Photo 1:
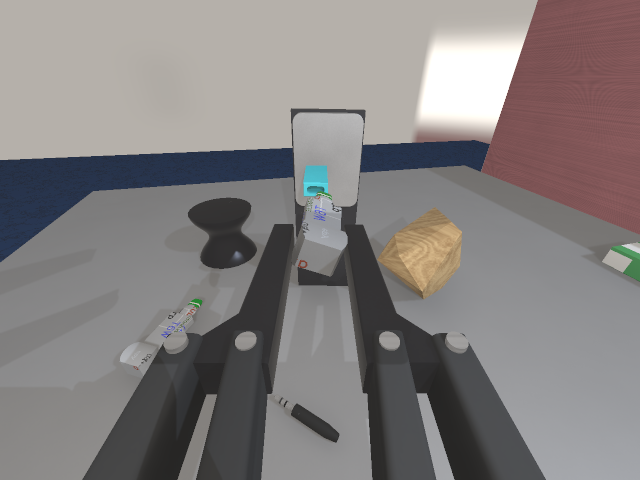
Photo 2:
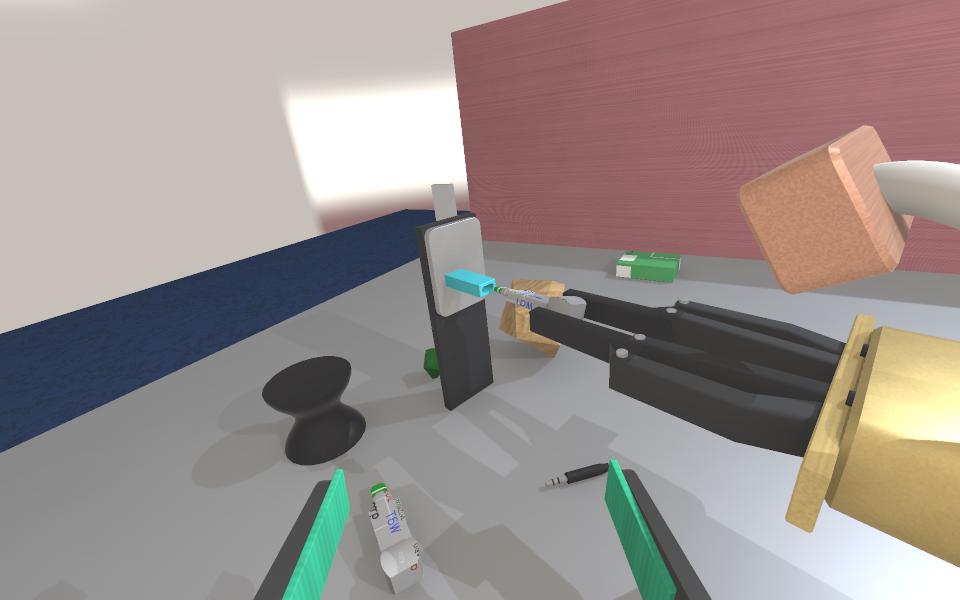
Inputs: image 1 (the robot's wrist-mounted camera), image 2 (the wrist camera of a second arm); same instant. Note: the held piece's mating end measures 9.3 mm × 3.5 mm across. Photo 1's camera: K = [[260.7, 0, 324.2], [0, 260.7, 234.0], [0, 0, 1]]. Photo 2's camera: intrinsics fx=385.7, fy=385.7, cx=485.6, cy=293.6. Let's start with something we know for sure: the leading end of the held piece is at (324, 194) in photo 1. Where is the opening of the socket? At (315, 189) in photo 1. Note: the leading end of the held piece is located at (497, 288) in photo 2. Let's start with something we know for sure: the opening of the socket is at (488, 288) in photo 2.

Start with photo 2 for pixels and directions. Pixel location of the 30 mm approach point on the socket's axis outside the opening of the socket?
(522, 298)
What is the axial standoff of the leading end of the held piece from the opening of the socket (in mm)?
3.6 mm
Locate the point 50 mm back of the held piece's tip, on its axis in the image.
(557, 309)
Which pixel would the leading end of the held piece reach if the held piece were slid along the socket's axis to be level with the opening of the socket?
(493, 287)
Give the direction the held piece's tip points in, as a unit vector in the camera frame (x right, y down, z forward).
[-0.65, -0.24, 0.72]
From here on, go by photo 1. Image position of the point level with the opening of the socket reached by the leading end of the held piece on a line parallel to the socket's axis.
(324, 192)
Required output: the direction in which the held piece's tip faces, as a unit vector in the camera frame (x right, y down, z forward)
[0.04, -0.51, 0.86]
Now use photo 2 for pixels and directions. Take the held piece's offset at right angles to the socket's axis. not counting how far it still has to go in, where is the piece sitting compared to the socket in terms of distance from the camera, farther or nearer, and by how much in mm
farther, 5.1 mm
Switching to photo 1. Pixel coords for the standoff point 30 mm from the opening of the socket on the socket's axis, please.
(314, 212)
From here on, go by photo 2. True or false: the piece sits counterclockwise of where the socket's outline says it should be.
False.
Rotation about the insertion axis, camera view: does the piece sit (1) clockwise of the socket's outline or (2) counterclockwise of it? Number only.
1
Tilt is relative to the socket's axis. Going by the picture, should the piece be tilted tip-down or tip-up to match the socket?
tip-down
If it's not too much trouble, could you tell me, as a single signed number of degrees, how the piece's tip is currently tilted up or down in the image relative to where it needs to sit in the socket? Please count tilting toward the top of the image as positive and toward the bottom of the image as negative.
+1.7°
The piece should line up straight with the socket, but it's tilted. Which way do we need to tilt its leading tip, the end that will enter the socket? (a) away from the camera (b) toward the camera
b
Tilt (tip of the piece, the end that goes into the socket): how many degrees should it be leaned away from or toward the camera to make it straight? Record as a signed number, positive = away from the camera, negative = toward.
-2.6°
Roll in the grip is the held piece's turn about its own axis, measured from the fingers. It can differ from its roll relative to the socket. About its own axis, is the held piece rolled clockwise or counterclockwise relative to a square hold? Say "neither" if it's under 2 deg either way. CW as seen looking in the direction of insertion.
Clockwise
